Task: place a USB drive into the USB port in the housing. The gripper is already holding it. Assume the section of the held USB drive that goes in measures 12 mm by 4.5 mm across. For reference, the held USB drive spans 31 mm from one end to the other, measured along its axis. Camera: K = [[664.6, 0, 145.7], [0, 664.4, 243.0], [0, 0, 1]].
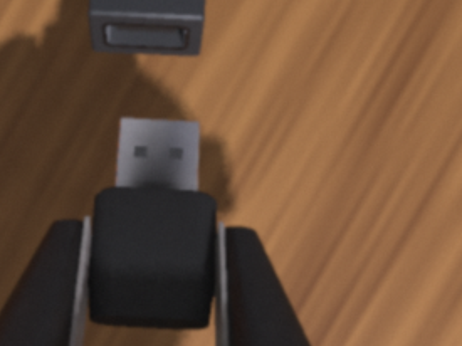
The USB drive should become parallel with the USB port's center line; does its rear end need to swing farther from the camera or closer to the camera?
Farther

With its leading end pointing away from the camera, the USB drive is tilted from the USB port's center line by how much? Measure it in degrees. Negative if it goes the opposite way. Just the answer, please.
1.6

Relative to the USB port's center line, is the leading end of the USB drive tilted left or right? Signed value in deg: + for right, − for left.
0.0
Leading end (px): (159, 126)
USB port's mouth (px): (145, 36)
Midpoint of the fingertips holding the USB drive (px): (153, 237)
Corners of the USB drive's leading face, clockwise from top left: (120, 116), (200, 120), (197, 135), (121, 131)
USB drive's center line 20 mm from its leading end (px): (153, 249)
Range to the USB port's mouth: 11.2 cm
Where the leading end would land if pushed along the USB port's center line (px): (164, 36)
